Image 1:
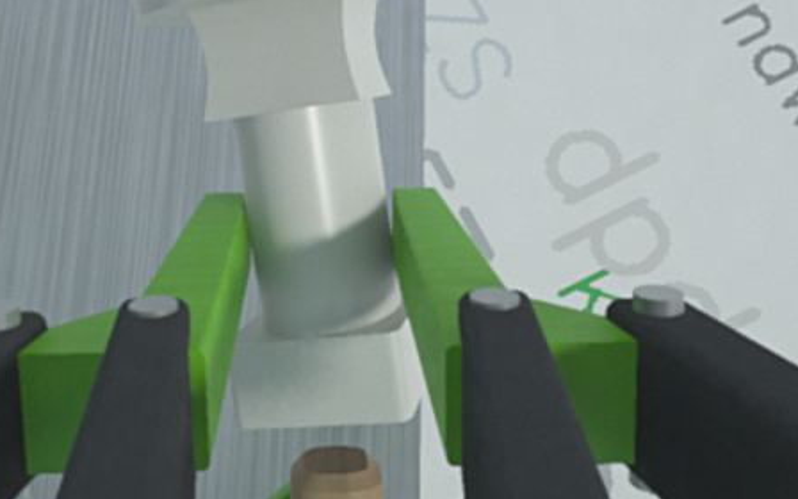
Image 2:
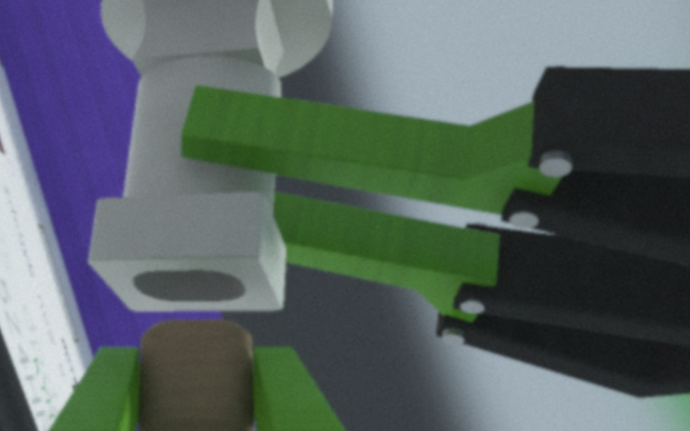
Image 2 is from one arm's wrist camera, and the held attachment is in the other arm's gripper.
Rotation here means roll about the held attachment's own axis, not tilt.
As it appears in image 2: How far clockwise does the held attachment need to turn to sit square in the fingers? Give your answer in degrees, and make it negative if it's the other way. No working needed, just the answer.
14
